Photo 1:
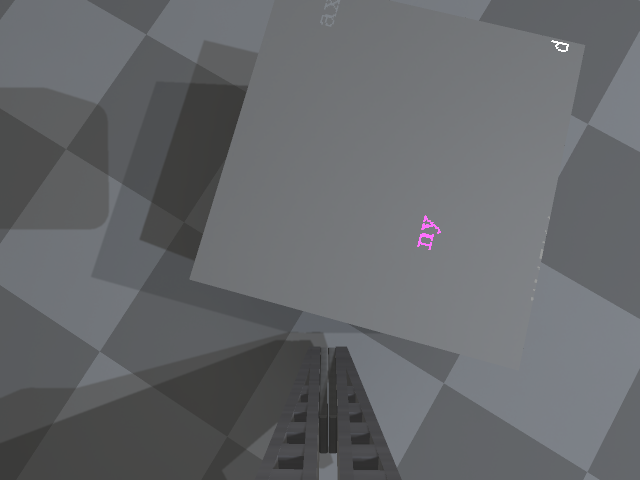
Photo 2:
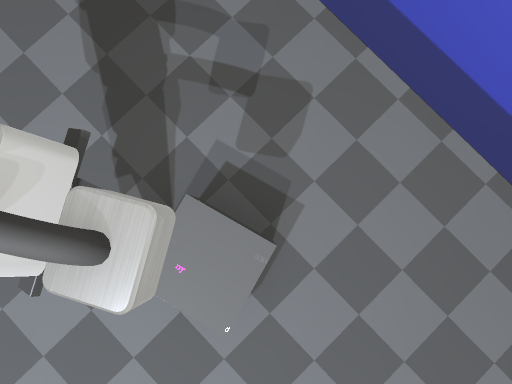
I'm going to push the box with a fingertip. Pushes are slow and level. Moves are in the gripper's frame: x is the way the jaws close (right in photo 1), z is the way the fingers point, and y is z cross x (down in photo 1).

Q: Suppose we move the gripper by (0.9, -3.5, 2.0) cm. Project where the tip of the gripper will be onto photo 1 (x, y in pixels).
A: (352, 246)

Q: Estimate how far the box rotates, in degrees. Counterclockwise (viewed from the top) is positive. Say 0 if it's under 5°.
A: 0
